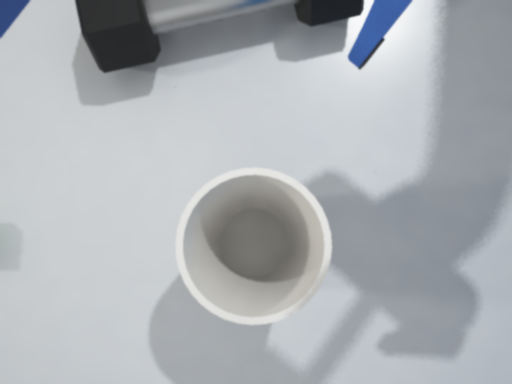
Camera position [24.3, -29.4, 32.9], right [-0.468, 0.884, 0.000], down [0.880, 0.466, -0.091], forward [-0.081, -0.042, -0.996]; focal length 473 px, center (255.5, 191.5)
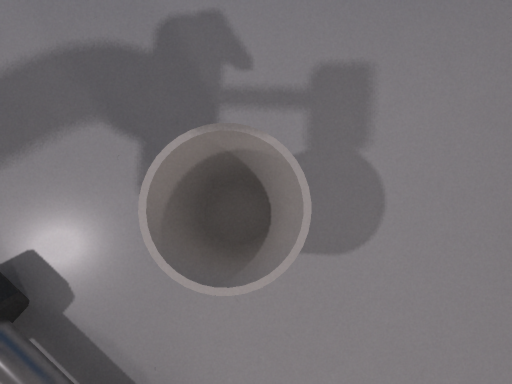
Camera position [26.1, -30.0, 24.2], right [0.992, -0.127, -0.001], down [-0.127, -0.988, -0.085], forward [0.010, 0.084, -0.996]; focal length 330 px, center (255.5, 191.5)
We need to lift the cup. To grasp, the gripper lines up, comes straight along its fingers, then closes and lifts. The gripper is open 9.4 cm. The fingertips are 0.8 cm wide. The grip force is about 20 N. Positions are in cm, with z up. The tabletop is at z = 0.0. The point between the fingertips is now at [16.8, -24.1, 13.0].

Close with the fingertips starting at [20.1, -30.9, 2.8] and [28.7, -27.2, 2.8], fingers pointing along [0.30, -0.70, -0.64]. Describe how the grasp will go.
It's held firmly, and lifts cleanly.
